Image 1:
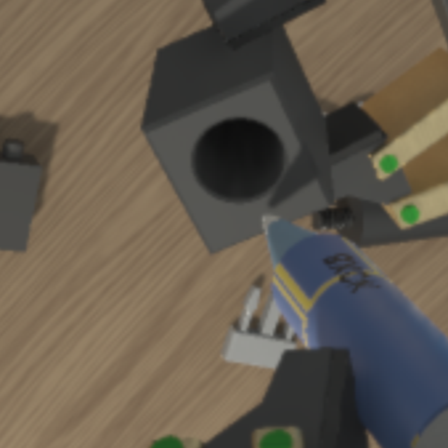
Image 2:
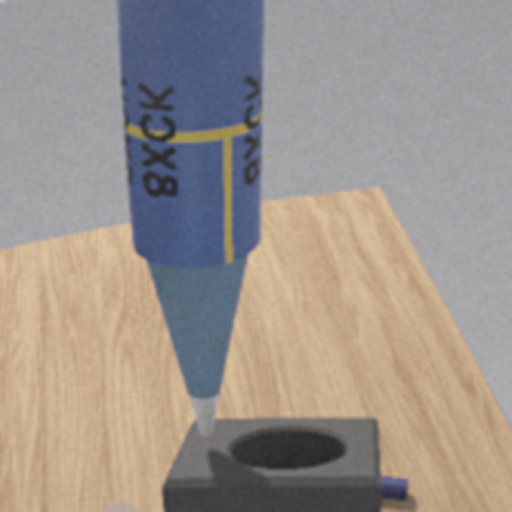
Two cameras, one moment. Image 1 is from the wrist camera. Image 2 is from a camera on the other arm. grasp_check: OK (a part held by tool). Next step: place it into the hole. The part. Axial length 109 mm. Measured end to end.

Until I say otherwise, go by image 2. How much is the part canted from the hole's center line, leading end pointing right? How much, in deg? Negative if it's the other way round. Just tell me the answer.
-1
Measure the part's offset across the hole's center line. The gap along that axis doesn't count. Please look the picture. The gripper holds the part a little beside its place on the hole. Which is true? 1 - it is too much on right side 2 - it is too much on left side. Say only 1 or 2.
2
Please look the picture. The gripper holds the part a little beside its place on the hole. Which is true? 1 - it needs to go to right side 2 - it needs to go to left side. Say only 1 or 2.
1
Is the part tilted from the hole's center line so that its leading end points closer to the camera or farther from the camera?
farther
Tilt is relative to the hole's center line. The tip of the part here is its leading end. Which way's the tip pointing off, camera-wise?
Away from the camera.
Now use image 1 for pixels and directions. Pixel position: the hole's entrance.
[239, 160]
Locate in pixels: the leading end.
[266, 217]
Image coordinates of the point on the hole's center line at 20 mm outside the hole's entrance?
[238, 210]
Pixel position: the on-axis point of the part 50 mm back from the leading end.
[347, 312]
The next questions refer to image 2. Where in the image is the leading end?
[206, 432]
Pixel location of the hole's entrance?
[288, 446]
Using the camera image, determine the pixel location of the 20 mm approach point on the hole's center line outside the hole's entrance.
[284, 327]
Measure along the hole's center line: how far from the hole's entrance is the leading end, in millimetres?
2.7 mm
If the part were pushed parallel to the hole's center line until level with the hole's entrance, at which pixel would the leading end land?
[207, 448]
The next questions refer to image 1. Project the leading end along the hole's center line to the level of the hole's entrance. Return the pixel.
[266, 211]
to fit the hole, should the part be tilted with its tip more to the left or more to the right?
right
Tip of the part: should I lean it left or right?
Right.
